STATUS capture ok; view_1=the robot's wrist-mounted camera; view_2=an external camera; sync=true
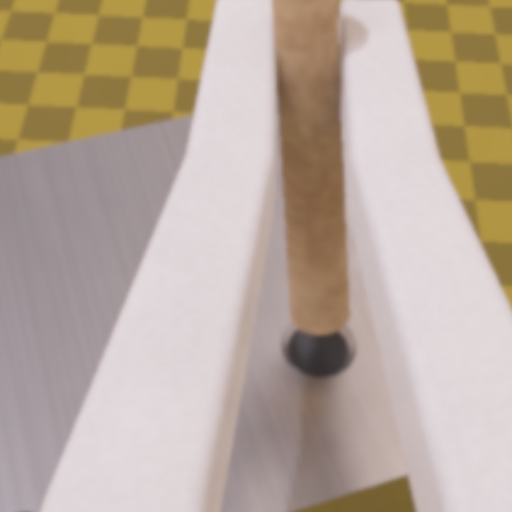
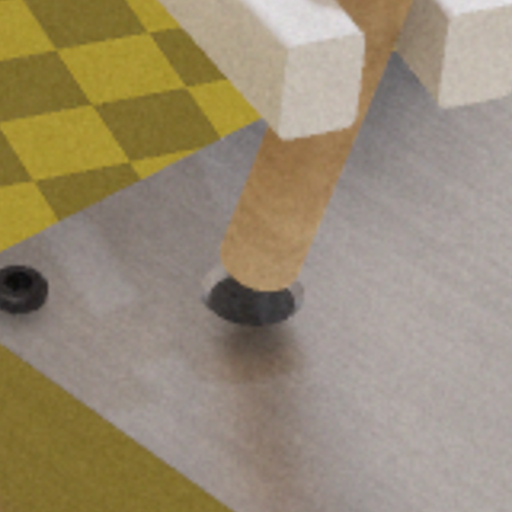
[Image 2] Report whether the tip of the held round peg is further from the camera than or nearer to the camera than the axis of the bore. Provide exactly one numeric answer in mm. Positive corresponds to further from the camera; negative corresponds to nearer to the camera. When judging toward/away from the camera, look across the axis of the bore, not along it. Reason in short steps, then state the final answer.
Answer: Image 2: bottom at (259, 261), bore at (252, 293)
Image 1: bottom at (320, 317), bore at (318, 344)
Let g be the gap along the axis, d the offset away from image 2's camera, and s the offset to the right in image 2
s ≈ 0.4 mm
In image 2 it looks 2.7 mm out along the axis: 0.79 g + 0.61 d = 2.7
In image 1 it looks 3.0 mm out along the axis: 0.6 g - 0.75 d + 0.29 s = 3.0
Solving: g = 3.9 mm, d = -0.7 mm
So: -0.7
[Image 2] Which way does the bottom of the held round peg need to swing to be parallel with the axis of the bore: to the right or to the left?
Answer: Right
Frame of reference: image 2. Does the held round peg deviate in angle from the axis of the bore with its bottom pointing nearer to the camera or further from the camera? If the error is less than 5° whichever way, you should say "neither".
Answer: Further
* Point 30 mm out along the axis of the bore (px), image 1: (334, 163)
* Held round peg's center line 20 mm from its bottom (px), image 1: (312, 166)
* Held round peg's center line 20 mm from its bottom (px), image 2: (321, 108)
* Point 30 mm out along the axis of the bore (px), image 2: (275, 2)
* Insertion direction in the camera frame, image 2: [-0.06, 0.81, 0.58]
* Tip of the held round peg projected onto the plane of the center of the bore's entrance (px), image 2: (256, 298)
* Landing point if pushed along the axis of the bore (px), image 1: (318, 339)
